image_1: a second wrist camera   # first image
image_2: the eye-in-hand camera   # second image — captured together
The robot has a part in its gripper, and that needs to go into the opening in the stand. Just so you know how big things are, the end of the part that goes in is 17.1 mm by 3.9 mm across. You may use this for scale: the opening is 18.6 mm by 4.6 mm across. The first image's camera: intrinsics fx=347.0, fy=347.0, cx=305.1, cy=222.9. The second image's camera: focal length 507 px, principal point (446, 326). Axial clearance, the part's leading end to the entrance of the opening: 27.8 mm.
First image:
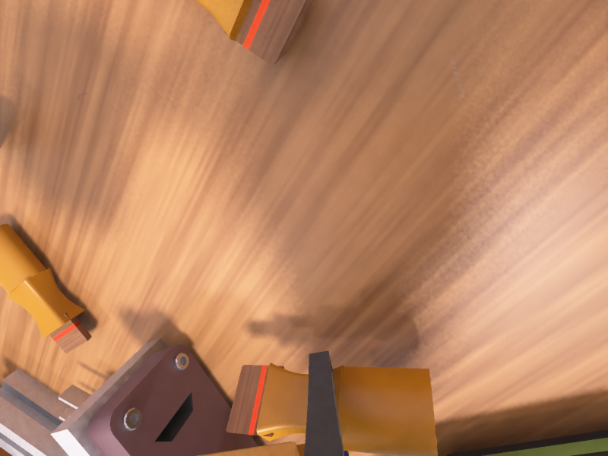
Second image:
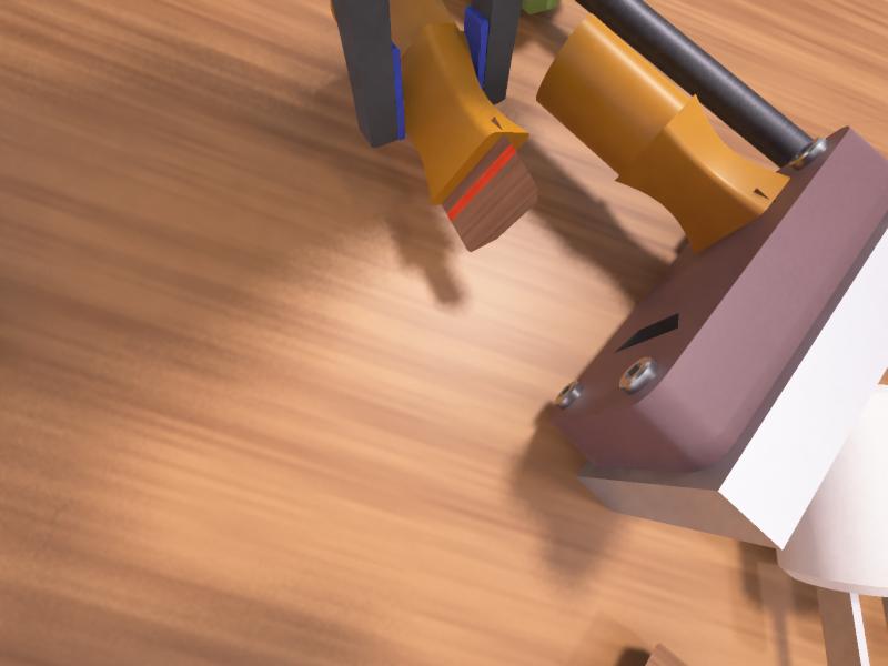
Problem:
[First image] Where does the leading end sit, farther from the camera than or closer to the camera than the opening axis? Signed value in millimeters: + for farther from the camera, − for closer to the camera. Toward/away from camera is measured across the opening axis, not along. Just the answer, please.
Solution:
-2.3

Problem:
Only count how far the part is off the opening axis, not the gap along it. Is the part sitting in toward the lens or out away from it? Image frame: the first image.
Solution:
in

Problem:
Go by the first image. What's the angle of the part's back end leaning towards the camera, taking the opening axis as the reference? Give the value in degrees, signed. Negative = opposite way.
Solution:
-14.3

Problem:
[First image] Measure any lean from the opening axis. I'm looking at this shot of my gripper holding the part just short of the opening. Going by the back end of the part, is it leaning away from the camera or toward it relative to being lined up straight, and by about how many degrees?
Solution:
Away from the camera, 14.3°

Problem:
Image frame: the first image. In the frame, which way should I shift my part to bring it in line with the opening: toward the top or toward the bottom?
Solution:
bottom

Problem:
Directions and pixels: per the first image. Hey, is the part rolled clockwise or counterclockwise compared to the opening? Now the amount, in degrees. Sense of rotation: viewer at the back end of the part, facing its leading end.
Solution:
counterclockwise, 28.6°

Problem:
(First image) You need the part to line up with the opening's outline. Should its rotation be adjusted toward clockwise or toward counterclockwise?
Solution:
It should be adjusted toward clockwise.

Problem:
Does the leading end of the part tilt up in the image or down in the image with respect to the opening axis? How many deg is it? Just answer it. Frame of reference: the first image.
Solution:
up, 14.1°

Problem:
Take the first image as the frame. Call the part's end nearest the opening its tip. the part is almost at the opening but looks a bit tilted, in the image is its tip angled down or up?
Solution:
its tip is angled up.
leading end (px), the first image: (237, 398)
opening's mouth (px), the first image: (178, 420)
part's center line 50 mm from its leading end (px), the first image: (428, 411)
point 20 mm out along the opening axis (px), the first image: (224, 409)
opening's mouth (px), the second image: (649, 332)
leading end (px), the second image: (509, 222)
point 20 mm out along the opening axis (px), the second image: (555, 246)
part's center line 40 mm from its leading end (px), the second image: (394, 27)
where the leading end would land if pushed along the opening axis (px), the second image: (642, 344)
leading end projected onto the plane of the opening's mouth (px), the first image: (172, 414)
